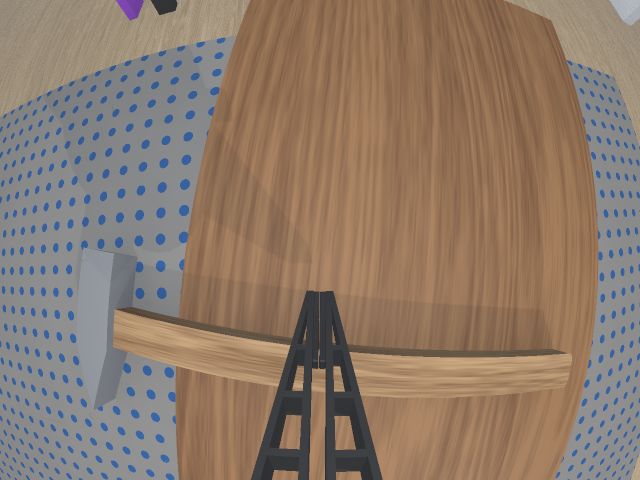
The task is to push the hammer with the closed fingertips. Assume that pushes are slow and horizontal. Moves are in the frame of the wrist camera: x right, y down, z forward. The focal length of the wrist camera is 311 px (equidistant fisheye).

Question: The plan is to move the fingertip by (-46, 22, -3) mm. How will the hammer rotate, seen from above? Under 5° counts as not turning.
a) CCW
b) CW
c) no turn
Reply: b
